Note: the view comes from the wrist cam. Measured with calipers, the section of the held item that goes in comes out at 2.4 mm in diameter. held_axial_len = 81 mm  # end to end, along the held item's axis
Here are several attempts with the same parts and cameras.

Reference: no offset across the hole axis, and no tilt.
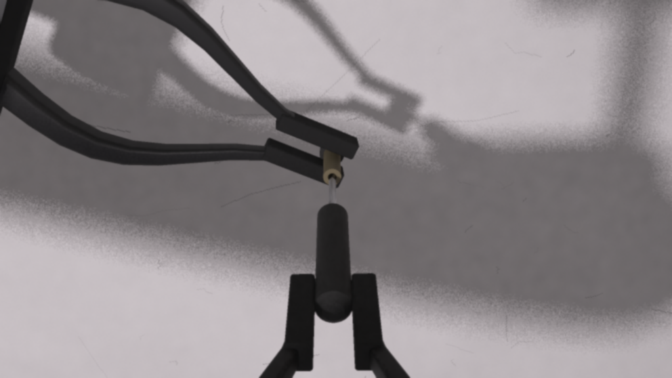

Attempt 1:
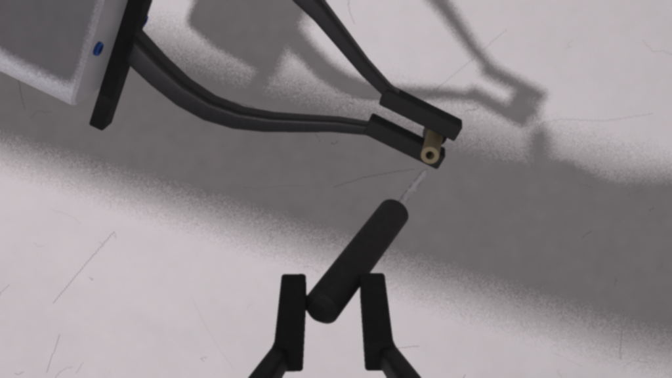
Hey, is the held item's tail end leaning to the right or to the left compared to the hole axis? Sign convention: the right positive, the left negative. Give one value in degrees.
-12.8

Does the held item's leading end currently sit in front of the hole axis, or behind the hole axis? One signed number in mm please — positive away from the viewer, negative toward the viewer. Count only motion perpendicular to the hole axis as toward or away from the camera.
1.5
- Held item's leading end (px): x=426, y=169
